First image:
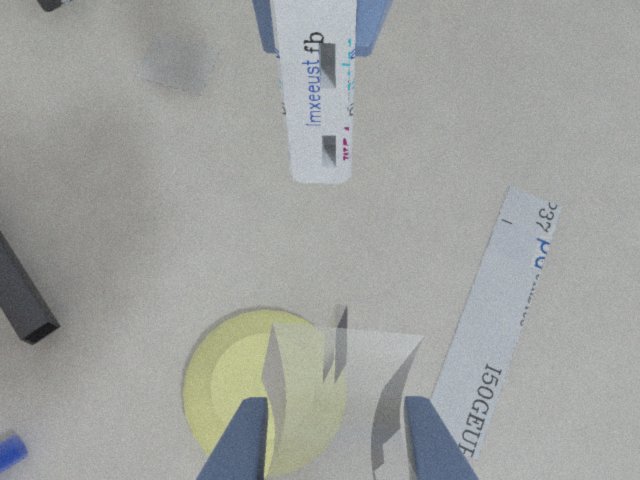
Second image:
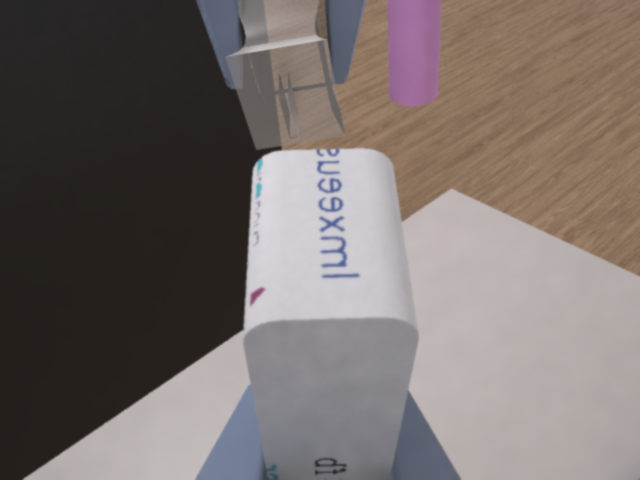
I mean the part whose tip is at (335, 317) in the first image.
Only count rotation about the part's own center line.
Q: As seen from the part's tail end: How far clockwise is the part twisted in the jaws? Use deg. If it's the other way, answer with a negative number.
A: 10
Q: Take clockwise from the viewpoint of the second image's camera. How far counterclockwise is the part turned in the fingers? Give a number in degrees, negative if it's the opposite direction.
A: 10
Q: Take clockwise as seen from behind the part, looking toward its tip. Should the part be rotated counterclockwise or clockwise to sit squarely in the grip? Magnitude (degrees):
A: Counterclockwise, 10 degrees
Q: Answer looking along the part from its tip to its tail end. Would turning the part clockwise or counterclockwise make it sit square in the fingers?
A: Clockwise
